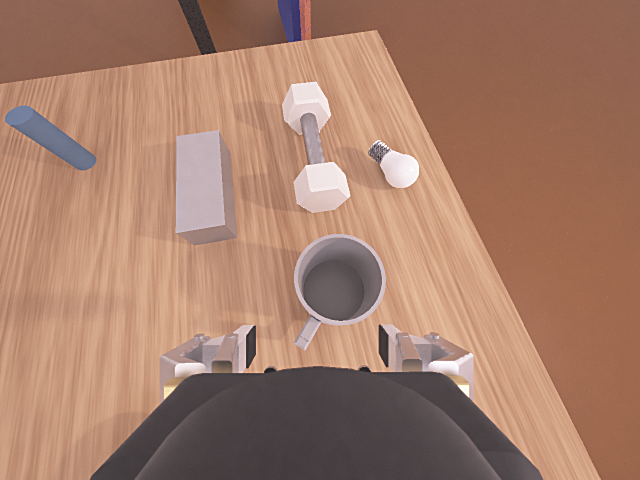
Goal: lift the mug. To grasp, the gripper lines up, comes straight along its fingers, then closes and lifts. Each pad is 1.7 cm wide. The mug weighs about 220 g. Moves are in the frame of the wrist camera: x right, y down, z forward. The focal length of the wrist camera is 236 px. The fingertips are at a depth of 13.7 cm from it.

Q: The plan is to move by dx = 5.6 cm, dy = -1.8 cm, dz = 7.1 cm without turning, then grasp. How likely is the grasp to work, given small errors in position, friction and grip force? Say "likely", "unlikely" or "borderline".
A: borderline

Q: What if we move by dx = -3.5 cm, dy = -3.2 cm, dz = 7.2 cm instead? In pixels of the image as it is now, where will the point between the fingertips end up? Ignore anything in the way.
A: [278, 268]

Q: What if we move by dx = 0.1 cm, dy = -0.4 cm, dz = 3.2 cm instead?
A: [319, 315]
